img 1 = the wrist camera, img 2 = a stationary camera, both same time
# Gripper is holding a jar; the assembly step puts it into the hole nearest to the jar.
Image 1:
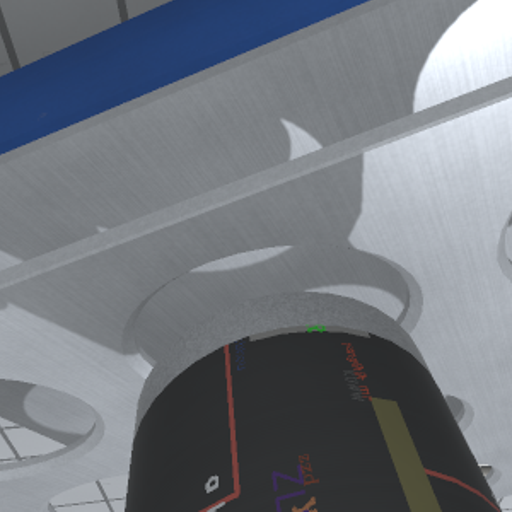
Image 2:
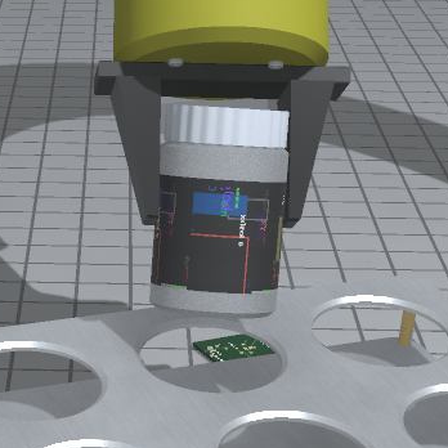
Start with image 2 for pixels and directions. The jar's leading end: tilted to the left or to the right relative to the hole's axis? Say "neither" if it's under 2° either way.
neither
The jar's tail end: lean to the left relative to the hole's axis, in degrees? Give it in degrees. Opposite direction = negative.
+1
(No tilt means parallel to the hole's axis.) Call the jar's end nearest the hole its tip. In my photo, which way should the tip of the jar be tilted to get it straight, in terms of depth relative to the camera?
Away from the camera
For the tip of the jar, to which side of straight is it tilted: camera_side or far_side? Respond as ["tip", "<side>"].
["tip", "camera_side"]
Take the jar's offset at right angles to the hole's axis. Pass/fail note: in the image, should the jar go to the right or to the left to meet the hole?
To the right
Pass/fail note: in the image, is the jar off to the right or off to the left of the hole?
Off to the left
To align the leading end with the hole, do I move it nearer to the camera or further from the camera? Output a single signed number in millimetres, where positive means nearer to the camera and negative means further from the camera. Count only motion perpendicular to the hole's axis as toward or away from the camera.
+5.9
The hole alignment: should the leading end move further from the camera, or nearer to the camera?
nearer
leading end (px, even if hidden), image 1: (284,402)
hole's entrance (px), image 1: (276,334)
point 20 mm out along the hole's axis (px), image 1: (295,462)
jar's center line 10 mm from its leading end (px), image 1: (295,464)
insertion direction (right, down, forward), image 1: [-0.14, -0.65, 0.74]
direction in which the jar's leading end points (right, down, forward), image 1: [-0.14, -0.34, 0.93]
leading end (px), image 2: (211,310)
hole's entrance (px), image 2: (211,353)
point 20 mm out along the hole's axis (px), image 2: (216,302)
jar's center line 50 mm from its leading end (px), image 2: (223,164)
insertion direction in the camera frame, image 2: [-0.04, 0.86, 0.50]
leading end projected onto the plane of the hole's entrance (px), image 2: (208,345)
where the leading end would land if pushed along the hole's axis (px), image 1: (272,318)
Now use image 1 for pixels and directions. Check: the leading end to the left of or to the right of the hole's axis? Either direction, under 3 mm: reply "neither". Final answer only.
neither
